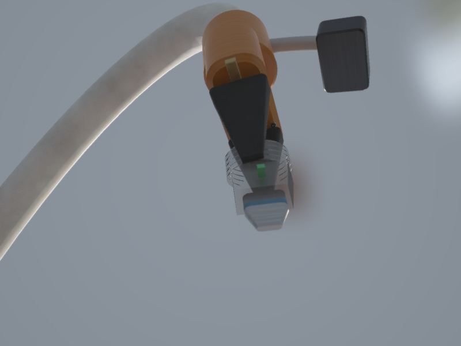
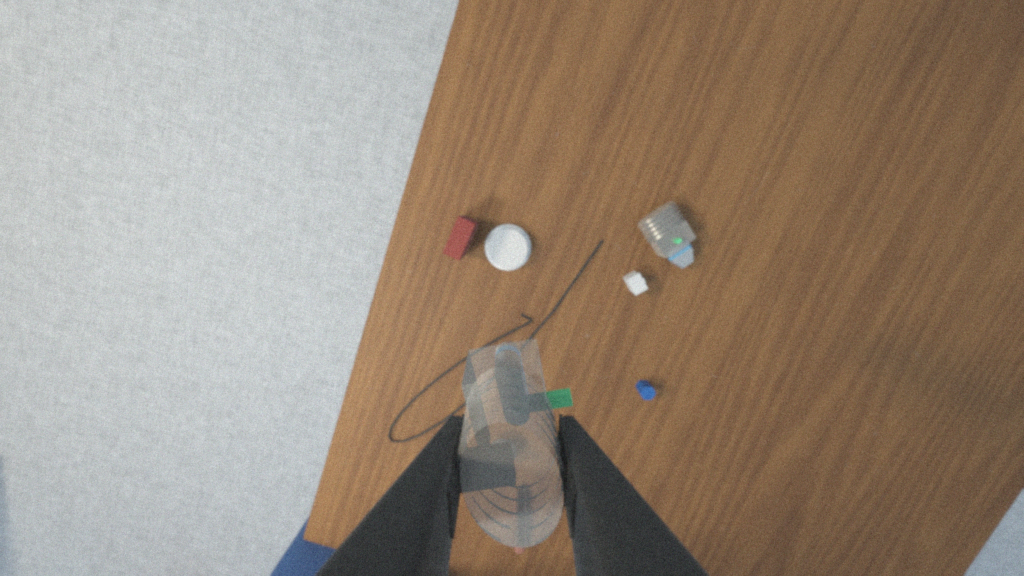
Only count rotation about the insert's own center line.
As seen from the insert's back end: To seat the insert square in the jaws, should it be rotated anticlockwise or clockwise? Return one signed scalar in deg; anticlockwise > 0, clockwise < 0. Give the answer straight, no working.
-11
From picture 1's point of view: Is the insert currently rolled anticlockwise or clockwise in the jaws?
clockwise
